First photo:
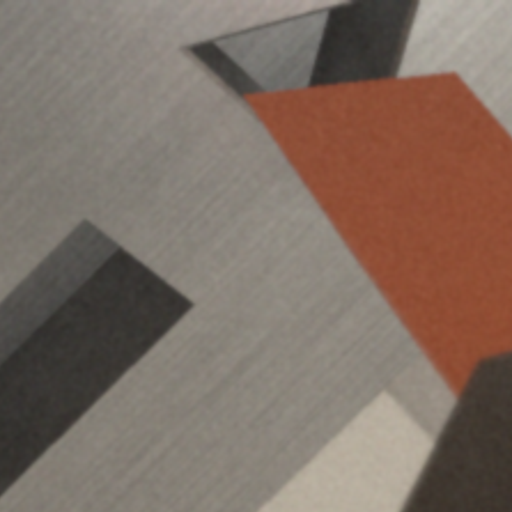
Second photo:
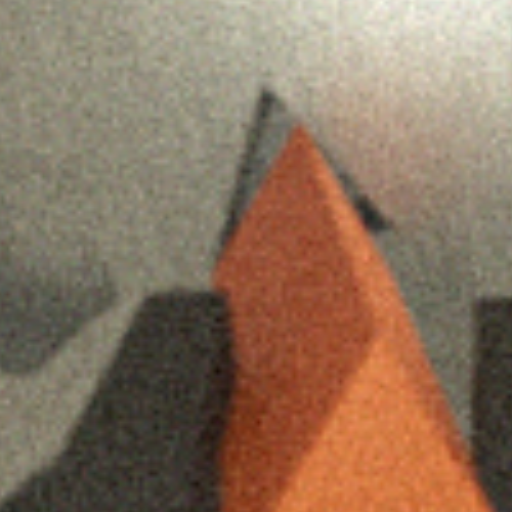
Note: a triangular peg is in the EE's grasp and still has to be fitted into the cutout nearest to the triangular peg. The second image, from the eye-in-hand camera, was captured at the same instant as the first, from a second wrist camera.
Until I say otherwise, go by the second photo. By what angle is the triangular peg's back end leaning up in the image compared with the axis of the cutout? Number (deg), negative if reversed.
1

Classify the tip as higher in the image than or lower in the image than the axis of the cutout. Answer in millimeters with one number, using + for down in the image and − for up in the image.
1

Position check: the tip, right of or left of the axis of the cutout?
right

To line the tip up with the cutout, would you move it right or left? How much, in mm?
2 mm left

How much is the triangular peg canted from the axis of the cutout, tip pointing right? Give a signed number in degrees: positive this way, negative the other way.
-9

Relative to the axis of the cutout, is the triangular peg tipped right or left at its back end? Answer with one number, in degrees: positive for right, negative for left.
9

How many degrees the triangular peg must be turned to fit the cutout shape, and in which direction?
13° counterclockwise
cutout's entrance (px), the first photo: [322, 82]
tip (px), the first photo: [350, 140]
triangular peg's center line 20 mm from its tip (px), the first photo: [436, 252]
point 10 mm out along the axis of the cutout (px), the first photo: [352, 123]
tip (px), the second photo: [300, 222]
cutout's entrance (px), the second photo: [289, 197]
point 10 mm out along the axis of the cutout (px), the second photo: [281, 216]
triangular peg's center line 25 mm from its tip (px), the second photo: [314, 274]
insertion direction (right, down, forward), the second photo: [0.00, -0.37, 0.93]
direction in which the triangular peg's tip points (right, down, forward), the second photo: [-0.15, -0.35, 0.92]
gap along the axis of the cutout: 9 mm
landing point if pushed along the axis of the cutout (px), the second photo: [306, 205]
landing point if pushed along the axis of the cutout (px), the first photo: [324, 104]

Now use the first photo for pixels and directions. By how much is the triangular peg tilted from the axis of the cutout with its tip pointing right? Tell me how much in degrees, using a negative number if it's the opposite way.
-5
